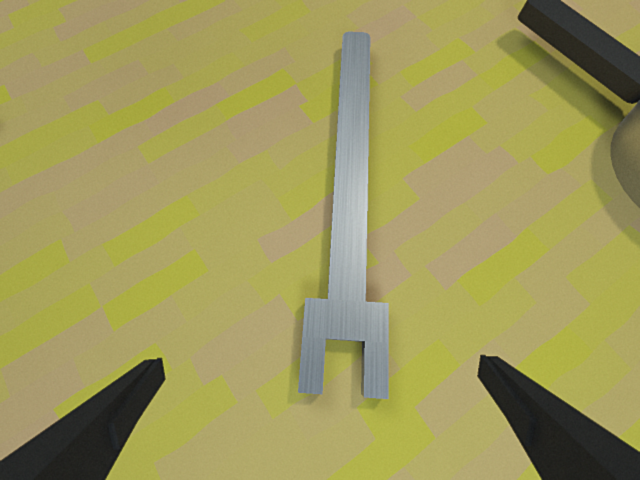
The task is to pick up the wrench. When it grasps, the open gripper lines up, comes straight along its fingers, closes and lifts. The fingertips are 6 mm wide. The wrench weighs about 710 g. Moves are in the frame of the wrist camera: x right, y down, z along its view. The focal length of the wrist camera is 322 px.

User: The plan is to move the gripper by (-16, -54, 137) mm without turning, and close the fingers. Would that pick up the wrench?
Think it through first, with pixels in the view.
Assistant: Open fingertips: (238, 206) and (354, 205)
Their height above the table: 8 mm
Way in: a finger hits the wrench at (356, 211).
Answer: No

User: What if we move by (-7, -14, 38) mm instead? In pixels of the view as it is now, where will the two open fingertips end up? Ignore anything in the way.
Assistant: (194, 288) and (408, 286)
